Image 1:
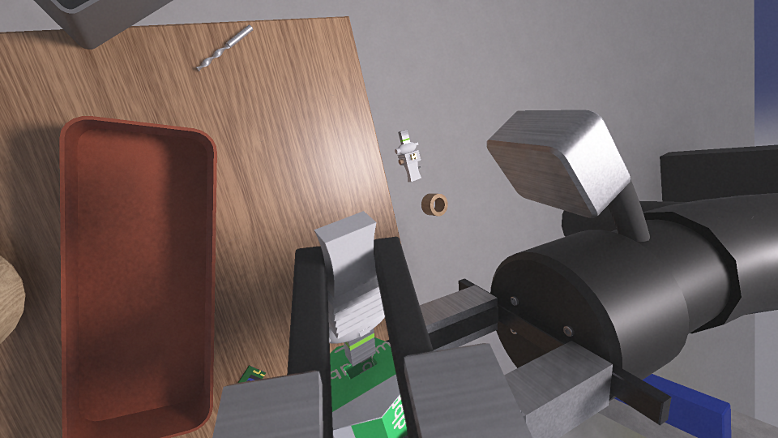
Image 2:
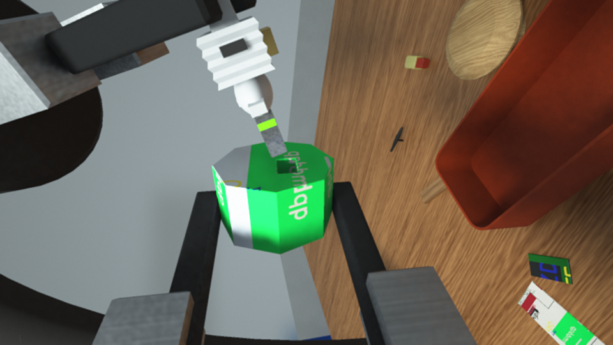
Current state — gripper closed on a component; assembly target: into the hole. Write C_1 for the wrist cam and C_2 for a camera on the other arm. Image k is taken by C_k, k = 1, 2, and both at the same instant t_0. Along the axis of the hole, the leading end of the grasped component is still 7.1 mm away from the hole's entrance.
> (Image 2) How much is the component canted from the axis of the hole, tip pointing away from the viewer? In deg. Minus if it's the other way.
4

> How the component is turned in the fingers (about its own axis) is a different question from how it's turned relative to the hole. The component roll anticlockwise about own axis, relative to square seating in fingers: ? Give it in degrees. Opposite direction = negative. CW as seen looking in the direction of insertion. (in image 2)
24

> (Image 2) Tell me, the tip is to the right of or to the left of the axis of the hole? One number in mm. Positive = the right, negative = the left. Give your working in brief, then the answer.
Tip at (277, 148), hole at (286, 165)
Gap along the axis ≈ 7.1 mm
Pushed straight in, it lands at (279, 167)
Its miss has a component of 7.9 px to the left
Scale that way ≈ 2.76 px/mm
Offset = 7.9 / 2.76 = 2.9 mm
Answer: -2.9

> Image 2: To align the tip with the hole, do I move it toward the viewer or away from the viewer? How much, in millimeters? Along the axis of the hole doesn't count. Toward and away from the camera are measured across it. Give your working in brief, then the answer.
Image 2: tip at (277, 148), hole at (286, 165)
Image 1: tip at (360, 354), hole at (360, 365)
Let g be the gap along the axis, d the offset away from image 2's camera, and s the offset to the right in image 2
s ≈ -2.9 mm
In image 2 it looks 6.0 mm out along the axis: 0.9 g + 0.43 d + 0.01 s = 6.0
In image 1 it looks 1.4 mm across the axis (right is positive): -0.99 d - 0.15 s = 1.4
Solving: g = 7.2 mm, d = -1.0 mm
Answer: Away, 1.0 mm
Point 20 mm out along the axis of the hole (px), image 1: (347, 325)
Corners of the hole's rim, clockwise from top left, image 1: (344, 368), (369, 353), (376, 363), (350, 378)
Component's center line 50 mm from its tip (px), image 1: (349, 258)
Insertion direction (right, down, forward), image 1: [0.23, 0.91, 0.35]
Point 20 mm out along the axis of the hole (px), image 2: (284, 111)
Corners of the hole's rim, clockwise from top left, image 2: (276, 159), (295, 158), (298, 172), (277, 173)
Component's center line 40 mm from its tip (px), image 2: (227, 28)
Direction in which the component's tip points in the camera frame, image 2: [0.30, 0.80, 0.52]
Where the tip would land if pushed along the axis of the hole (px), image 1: (365, 368)

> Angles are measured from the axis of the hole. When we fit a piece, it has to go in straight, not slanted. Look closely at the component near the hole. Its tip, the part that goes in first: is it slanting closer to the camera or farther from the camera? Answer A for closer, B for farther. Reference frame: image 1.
B

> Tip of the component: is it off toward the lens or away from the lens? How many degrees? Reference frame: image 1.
Away from the lens, 17°
